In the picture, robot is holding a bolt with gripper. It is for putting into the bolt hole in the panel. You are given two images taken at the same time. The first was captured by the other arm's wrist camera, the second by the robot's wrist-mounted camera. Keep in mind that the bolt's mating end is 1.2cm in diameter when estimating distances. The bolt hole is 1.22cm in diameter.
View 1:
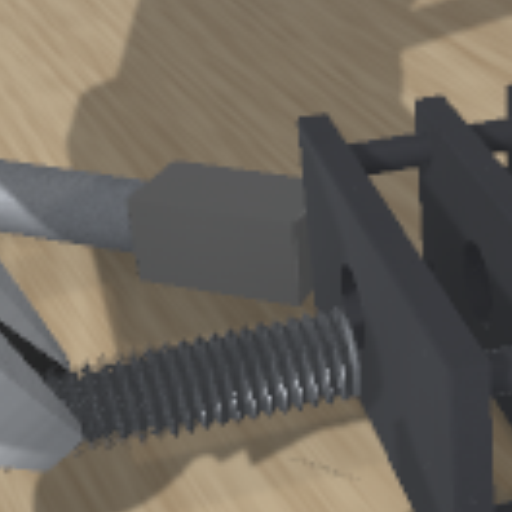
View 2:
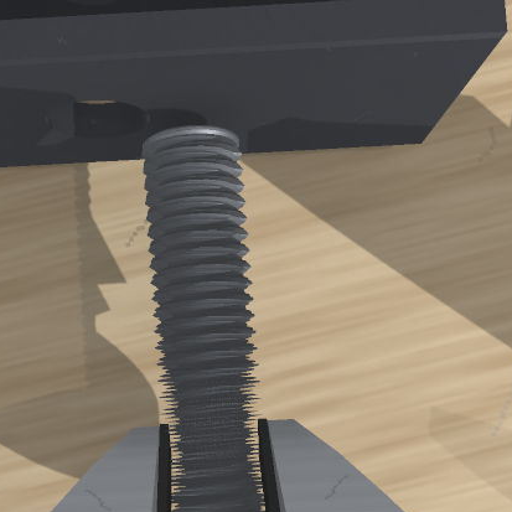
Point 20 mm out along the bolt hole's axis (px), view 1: (202, 337)
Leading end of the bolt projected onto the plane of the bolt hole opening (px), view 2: (189, 114)
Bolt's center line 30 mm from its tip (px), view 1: (105, 402)
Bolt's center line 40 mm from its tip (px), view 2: (216, 482)
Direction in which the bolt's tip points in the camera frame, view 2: [-0.08, -0.99, 0.09]
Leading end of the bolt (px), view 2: (190, 142)
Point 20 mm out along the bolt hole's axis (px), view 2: (105, 286)
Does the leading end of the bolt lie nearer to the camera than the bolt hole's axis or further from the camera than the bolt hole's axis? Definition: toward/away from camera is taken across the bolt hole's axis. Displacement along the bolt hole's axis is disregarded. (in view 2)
Nearer
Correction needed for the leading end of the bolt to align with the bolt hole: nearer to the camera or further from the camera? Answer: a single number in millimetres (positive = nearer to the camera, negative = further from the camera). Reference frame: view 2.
-1.0
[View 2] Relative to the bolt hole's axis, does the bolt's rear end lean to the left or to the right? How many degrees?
Right, 1°
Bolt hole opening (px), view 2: (98, 120)
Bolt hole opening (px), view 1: (353, 307)
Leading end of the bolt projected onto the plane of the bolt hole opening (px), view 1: (374, 347)
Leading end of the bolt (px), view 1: (348, 352)
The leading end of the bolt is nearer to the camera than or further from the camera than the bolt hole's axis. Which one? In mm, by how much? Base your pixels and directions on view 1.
Nearer, 9.3 mm
